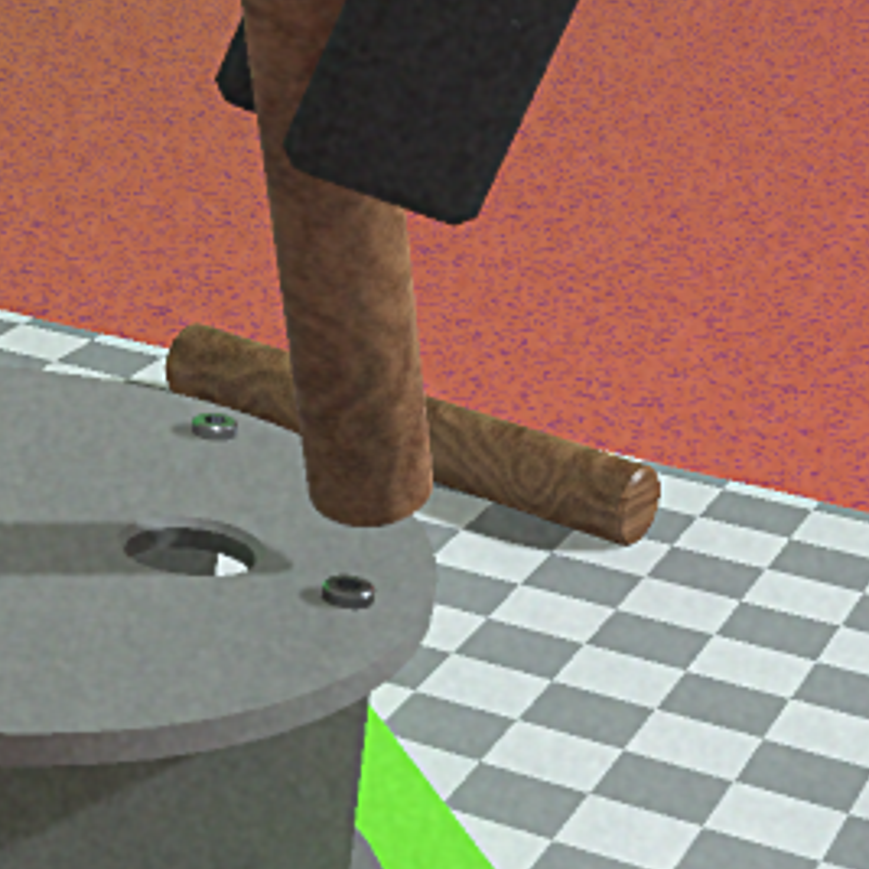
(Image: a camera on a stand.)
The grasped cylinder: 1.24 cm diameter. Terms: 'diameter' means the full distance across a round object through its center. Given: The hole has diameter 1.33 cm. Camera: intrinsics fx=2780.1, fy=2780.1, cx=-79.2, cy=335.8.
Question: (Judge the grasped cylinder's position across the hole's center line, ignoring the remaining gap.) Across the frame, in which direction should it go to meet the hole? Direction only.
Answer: left
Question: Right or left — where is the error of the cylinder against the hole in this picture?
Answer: Right
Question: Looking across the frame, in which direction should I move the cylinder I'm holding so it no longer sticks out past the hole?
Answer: To the left.
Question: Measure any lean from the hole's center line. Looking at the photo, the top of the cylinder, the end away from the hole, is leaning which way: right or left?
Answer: left
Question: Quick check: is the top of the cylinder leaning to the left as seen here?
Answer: Yes.
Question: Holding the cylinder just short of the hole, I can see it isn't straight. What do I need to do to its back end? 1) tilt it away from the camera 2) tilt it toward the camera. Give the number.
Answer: 1
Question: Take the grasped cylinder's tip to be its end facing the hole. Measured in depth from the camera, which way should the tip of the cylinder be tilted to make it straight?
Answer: Toward the camera
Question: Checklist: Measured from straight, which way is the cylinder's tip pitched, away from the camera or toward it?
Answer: The tip is pitched 20° away from the camera.
